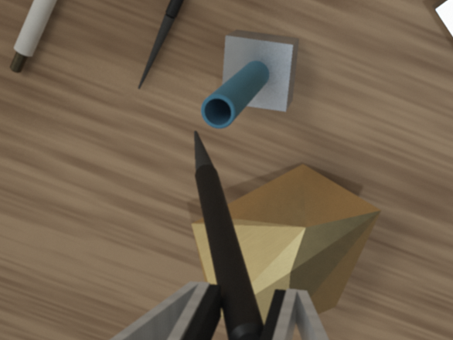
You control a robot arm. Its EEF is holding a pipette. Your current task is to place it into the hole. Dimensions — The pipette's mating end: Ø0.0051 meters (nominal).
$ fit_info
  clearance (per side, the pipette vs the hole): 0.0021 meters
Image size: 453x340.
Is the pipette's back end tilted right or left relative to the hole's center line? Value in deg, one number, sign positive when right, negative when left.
+18
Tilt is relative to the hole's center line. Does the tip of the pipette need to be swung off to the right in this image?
Yes.
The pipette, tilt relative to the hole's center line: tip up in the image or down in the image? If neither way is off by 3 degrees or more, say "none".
none
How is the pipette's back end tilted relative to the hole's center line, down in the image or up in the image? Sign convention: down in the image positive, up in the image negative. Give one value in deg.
+1
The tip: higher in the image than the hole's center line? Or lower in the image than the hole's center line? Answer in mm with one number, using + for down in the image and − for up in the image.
-1
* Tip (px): (195, 132)
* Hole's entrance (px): (217, 111)
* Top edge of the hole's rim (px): (217, 98)
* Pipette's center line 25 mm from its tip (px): (201, 157)
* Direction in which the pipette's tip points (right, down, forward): [-0.24, -0.38, 0.89]
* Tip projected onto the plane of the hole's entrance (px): (218, 110)
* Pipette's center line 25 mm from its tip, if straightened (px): (171, 156)
